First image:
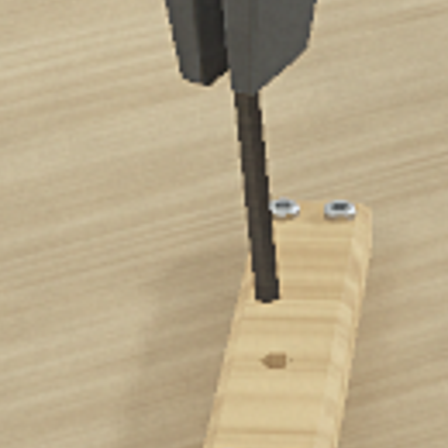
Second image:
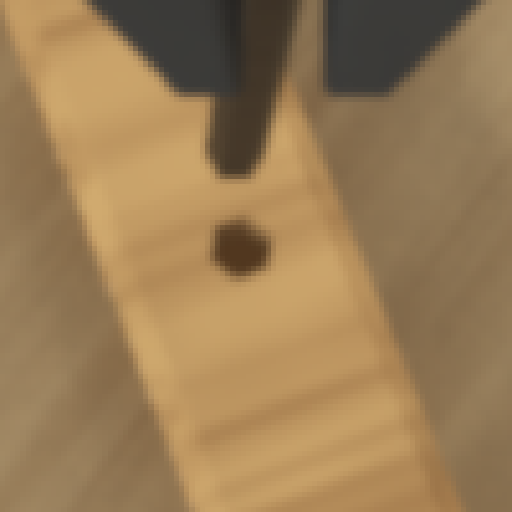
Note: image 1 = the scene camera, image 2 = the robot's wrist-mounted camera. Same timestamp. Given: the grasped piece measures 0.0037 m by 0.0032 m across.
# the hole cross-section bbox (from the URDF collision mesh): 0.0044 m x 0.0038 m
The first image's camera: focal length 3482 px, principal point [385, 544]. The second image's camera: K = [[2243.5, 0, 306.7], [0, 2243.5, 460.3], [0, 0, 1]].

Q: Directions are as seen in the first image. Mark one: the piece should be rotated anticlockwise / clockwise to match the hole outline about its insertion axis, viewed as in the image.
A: anticlockwise

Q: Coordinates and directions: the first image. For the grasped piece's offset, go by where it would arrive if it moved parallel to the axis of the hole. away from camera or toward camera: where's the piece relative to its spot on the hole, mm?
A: toward camera, 2.7 mm

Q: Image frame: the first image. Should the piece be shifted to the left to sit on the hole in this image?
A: No

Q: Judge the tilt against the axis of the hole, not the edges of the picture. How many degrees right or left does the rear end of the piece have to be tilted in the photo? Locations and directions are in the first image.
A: 3° right.

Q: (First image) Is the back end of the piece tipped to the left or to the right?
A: left

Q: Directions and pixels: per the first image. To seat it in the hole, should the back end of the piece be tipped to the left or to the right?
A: right
